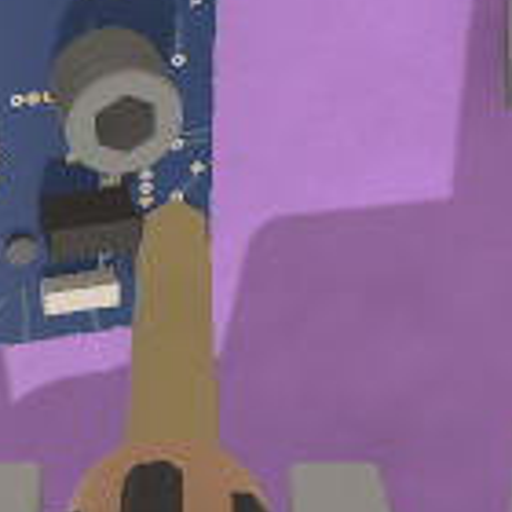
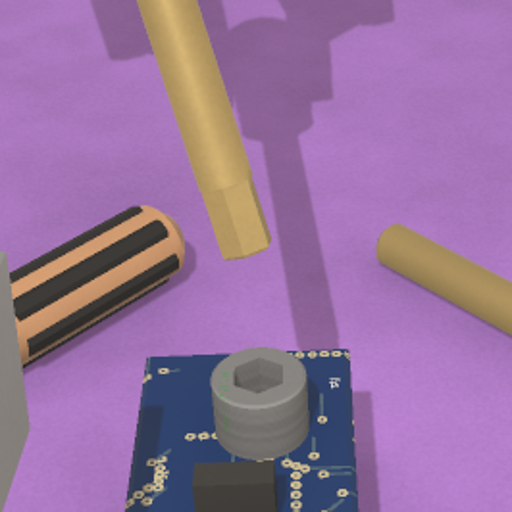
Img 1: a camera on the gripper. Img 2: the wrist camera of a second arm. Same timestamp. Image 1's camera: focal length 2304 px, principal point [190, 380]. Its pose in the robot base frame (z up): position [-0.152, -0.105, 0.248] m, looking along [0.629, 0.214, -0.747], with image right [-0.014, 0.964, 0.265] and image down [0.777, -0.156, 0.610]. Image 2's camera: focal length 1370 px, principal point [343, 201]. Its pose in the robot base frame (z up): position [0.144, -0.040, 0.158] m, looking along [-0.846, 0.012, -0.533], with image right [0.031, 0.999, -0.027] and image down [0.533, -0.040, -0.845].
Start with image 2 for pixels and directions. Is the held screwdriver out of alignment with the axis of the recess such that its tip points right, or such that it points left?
Right

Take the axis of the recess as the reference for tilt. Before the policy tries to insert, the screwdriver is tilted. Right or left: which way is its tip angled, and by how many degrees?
Right, 13.2 degrees

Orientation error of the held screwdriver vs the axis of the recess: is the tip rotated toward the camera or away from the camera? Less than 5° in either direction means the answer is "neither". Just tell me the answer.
Toward

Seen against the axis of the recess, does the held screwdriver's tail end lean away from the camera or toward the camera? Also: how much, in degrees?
Away, 21.8°
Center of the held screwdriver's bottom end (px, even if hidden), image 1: [175, 230]
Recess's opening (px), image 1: [126, 124]
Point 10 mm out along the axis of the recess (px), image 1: [148, 172]
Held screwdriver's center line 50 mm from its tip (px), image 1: [171, 383]
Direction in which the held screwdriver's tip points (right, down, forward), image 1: [0.00, -0.32, 0.95]
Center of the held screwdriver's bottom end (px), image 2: [248, 252]
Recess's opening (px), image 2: [258, 375]
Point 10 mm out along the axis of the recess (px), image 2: [254, 319]
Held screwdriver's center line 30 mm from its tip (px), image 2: [179, 39]
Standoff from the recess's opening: 21.5 mm
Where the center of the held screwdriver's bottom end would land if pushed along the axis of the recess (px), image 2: [258, 375]
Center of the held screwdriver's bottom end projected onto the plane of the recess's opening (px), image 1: [125, 124]
